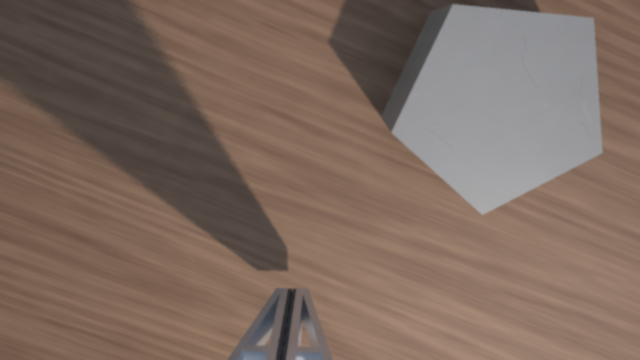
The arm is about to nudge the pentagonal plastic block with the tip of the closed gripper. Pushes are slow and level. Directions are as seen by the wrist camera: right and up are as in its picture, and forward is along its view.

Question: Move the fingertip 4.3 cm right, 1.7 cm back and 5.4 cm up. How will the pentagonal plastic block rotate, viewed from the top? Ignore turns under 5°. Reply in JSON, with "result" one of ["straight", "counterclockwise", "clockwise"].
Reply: {"result": "clockwise"}
